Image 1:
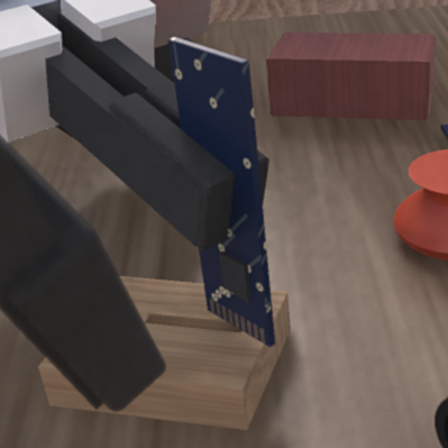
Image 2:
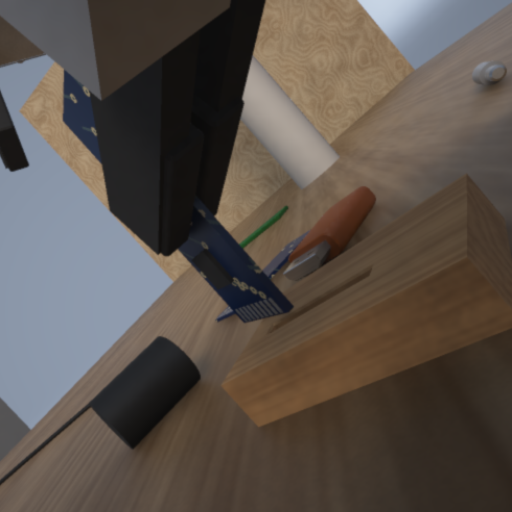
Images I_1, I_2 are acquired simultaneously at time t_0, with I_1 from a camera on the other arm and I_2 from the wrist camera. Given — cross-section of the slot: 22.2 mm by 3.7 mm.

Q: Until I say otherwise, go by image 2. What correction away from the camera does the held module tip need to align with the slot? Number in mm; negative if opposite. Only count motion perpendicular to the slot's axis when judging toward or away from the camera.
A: -8.4

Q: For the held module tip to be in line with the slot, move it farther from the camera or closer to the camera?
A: closer

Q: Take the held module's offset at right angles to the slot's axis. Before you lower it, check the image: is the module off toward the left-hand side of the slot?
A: Yes

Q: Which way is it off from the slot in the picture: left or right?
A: Left

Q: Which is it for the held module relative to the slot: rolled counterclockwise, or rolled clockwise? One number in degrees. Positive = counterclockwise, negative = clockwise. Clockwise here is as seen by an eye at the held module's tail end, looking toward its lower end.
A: -31.9

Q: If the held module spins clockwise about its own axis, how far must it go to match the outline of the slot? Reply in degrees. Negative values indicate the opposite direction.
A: -31.9

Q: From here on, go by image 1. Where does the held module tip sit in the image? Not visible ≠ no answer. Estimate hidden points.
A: x=240, y=327

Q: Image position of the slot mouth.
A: x=194, y=321

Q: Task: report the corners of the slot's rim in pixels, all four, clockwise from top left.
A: x=150, y=311, x=245, y=321, x=240, y=331, x=143, y=321

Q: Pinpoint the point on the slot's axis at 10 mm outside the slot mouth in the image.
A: x=188, y=282

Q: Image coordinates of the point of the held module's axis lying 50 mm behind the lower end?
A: x=213, y=99

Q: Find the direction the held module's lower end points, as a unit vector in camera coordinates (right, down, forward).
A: [0.04, 0.81, 0.58]

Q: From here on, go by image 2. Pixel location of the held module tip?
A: x=266, y=316

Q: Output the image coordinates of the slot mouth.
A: x=315, y=302

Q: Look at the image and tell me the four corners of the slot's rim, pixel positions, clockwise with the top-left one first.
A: x=272, y=324, x=371, y=266, x=367, y=275, x=267, y=334

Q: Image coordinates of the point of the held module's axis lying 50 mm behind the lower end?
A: x=97, y=125

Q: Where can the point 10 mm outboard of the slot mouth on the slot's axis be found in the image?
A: x=278, y=261

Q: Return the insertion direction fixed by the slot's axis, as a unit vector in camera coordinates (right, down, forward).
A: [0.67, 0.74, 0.06]

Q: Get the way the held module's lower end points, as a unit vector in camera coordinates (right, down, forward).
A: [0.67, 0.74, 0.06]

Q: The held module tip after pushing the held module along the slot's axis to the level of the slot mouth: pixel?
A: x=272, y=322

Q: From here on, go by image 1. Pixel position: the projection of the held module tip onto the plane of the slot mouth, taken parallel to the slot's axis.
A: x=241, y=334
